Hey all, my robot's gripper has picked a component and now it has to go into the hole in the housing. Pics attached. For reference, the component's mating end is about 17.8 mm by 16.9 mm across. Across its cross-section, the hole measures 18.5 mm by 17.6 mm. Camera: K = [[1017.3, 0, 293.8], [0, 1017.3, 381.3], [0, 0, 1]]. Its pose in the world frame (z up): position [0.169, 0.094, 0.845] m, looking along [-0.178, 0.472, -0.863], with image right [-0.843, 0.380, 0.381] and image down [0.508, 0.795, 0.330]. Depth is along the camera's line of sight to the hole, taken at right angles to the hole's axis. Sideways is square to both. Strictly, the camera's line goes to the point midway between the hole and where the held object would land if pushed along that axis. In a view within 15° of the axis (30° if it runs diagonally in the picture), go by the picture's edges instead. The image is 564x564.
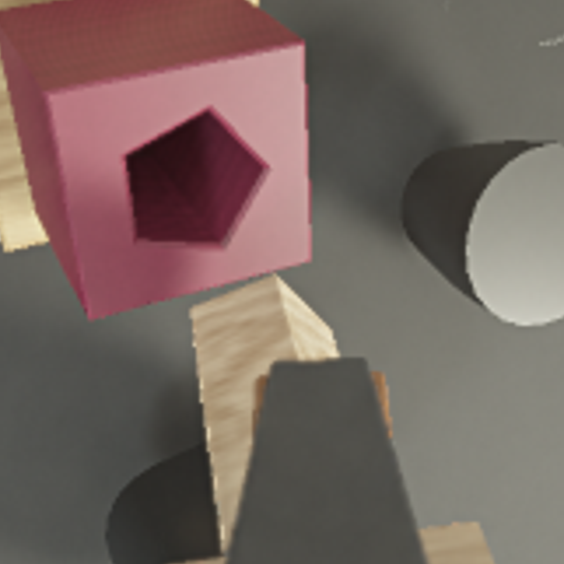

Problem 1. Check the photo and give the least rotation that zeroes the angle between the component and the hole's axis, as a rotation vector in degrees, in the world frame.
[-2, -14, 4]
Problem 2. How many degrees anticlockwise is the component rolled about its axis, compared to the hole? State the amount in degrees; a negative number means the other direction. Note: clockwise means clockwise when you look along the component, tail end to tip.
0
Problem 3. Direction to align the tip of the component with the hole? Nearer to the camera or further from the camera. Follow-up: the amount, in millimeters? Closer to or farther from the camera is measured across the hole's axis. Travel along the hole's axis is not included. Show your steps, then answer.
Tip at (254, 332), hole at (193, 186)
Gap along the axis ≈ 11.5 mm
Pushed straight in, it lands at (222, 288)
Its miss has a component of 97.9 px further from the camera
Scale that way ≈ 6.58 px/mm
Offset = 97.9 / 6.58 = 14.9 mm
Answer: Nearer, 14.9 mm
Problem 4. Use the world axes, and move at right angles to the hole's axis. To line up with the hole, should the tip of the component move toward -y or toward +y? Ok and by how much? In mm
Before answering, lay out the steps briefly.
Move to the right ≈ 5.1 mm, along [-0.97, -0.19, 0.12]
Move further from the camera ≈ -14.9 mm, along [-0.22, 0.95, -0.22]
y: 5.1 × -0.19 + -14.9 × 0.95 = -15.1 mm
Answer: -y, 15.1 mm
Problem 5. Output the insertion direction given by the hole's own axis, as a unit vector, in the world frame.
[-0.07, -0.24, -0.97]
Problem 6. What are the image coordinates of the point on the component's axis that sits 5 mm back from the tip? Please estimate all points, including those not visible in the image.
(260, 356)
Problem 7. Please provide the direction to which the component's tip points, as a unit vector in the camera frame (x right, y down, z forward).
[-0.16, -0.62, 0.77]
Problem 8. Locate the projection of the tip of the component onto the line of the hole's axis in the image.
(226, 227)
